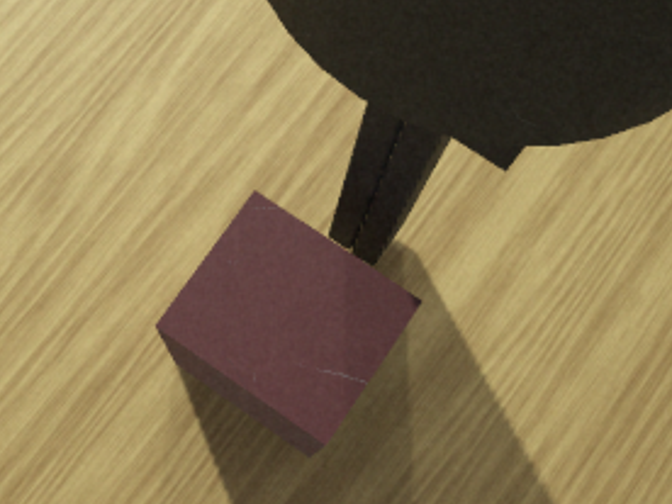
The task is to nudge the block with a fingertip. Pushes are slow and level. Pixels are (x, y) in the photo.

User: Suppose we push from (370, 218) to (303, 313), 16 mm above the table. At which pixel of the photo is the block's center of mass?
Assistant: (284, 336)

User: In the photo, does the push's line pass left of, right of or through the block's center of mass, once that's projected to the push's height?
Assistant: Through it

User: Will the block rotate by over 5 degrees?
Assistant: No.
